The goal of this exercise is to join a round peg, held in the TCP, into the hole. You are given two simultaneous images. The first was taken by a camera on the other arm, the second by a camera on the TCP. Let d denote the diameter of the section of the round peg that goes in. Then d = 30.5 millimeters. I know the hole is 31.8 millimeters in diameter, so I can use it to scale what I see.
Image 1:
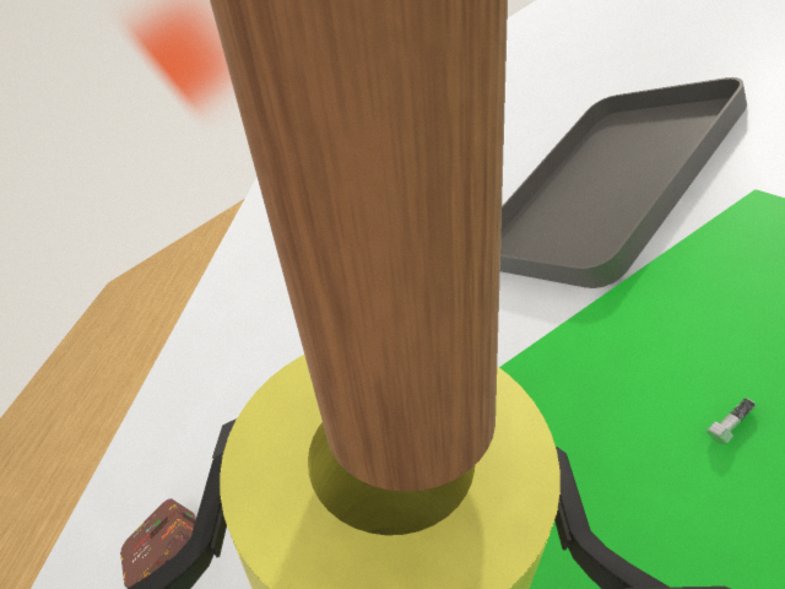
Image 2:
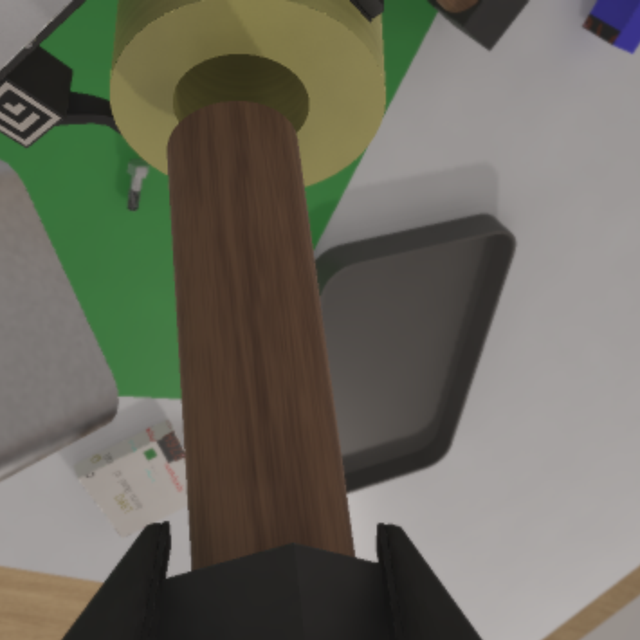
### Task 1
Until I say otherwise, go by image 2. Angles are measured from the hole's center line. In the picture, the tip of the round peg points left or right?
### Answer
left
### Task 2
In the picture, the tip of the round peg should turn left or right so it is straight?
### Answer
right
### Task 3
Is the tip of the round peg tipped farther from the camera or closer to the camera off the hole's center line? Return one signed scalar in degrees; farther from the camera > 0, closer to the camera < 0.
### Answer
+2.0
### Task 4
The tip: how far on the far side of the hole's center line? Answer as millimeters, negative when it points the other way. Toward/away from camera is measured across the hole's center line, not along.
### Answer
+3
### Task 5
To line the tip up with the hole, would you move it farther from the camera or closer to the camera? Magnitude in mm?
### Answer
closer, 3 mm
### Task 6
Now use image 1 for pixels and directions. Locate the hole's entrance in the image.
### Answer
(391, 453)
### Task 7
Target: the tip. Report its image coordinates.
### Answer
(409, 415)
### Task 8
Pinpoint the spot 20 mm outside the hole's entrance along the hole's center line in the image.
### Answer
(390, 381)
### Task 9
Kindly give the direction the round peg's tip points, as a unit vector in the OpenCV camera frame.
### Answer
[0.10, 0.81, 0.58]
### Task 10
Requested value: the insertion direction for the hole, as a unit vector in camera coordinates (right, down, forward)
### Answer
[0.00, 0.79, 0.61]
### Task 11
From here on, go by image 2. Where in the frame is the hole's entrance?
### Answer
(241, 106)
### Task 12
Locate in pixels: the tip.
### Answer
(232, 150)
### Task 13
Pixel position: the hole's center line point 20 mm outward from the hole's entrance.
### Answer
(239, 178)
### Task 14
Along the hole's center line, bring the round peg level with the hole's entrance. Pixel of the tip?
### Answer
(233, 115)
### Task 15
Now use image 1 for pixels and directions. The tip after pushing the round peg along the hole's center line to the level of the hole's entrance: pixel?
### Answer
(408, 448)
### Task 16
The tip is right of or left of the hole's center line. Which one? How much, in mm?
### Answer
right, 3 mm
